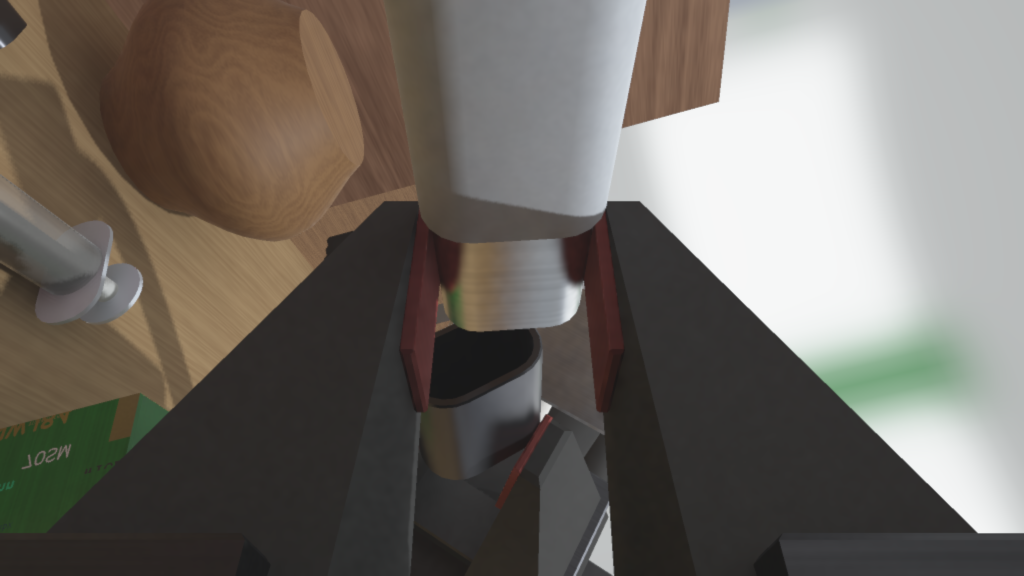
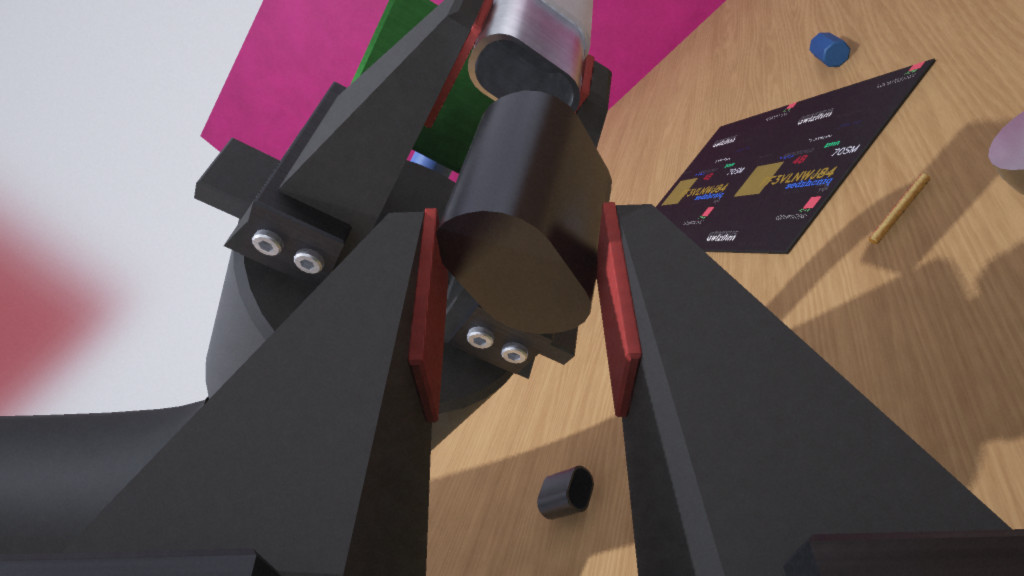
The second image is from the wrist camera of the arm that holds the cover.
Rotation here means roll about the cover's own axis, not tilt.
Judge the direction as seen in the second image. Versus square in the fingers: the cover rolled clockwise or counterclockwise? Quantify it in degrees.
29 degrees counterclockwise
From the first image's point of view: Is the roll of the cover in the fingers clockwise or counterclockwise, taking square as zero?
Clockwise
